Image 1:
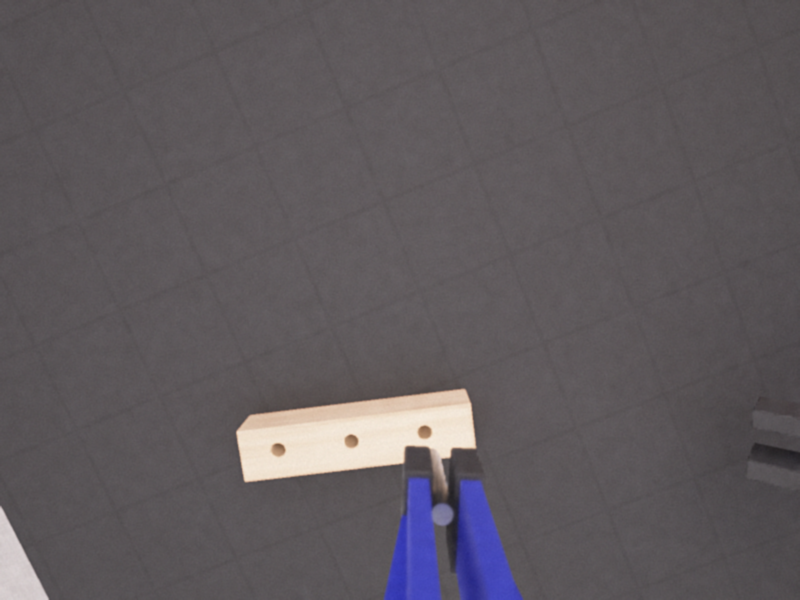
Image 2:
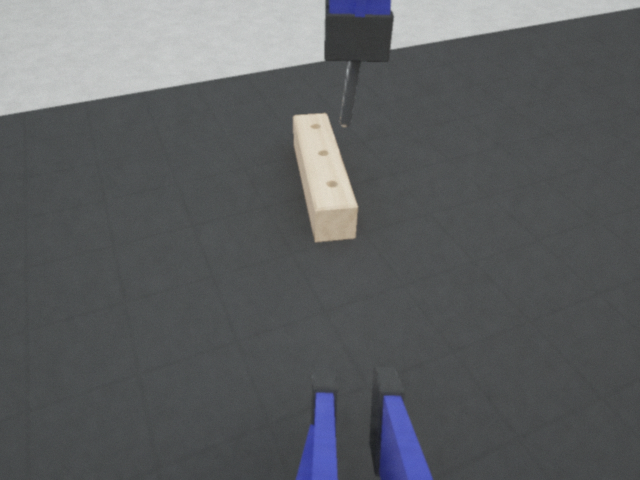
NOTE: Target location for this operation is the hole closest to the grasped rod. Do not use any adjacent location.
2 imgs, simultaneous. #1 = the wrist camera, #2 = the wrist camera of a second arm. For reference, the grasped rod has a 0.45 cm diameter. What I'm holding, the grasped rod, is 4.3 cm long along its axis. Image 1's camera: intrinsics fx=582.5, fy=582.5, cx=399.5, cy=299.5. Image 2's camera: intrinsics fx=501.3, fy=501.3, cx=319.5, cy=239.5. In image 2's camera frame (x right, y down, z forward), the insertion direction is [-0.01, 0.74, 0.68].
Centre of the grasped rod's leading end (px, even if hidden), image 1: [431, 453]
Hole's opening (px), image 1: [424, 432]
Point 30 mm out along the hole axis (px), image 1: [428, 469]
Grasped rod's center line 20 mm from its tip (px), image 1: [435, 477]
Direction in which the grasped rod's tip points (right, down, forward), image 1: [0.00, -0.03, 1.00]
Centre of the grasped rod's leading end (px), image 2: [344, 126]
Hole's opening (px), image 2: [332, 183]
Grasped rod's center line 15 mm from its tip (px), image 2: [350, 90]
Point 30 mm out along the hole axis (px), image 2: [334, 121]
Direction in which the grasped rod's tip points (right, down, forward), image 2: [-0.10, 0.73, 0.67]
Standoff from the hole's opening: 28.4 mm
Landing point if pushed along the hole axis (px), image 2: [341, 184]
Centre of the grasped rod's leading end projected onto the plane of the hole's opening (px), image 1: [427, 421]
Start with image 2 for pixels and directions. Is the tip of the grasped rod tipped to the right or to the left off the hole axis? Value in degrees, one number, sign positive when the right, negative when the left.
-5.3
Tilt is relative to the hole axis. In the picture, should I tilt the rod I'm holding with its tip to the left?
No
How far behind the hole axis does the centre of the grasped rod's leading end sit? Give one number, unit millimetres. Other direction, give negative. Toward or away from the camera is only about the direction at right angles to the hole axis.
-0.5
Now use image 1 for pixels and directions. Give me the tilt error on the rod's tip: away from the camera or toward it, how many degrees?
Away from the camera, 5.2°
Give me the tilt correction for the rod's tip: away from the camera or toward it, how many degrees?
Toward the camera, 5.2°
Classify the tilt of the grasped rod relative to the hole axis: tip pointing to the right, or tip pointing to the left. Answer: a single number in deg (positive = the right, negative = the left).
-0.9
